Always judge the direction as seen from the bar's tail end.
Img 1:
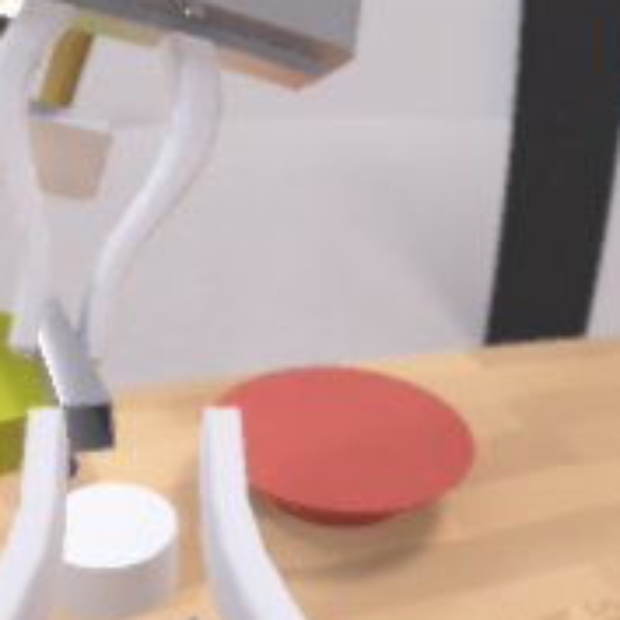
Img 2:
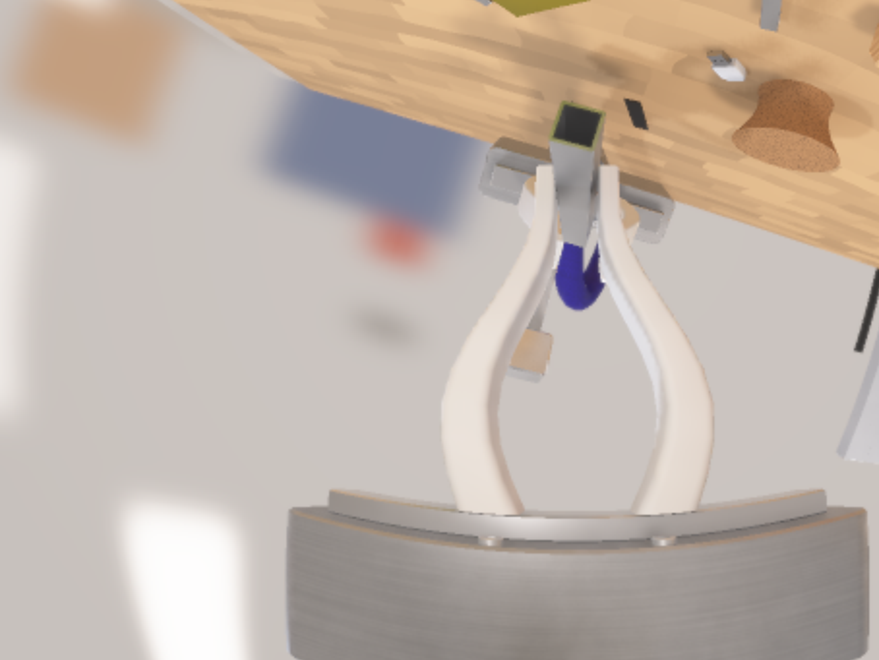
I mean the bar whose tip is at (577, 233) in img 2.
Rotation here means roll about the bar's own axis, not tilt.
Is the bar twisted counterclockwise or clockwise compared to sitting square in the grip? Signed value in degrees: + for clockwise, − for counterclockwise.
17
